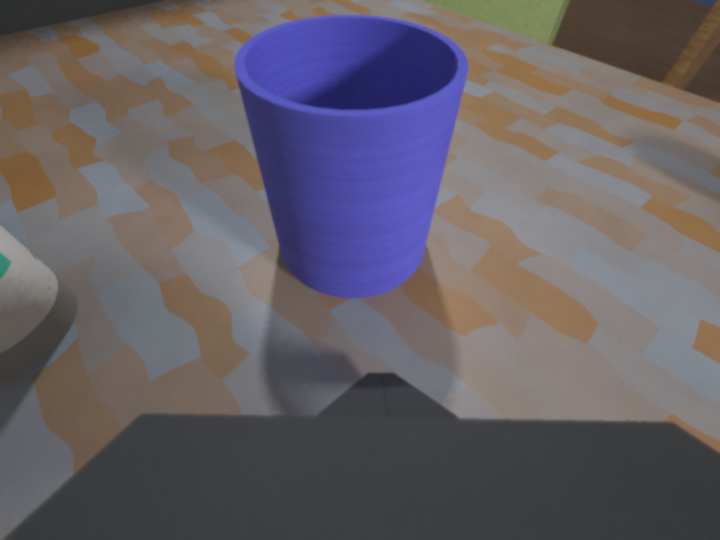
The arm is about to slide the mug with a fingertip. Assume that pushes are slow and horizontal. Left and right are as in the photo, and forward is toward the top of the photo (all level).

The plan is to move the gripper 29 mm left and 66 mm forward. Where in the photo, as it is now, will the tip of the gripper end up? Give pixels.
(321, 257)

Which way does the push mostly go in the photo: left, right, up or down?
up

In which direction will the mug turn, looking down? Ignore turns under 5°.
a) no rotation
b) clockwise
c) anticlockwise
b

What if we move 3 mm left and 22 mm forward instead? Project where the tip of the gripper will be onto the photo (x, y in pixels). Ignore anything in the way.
(371, 335)

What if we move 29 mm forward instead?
(378, 321)
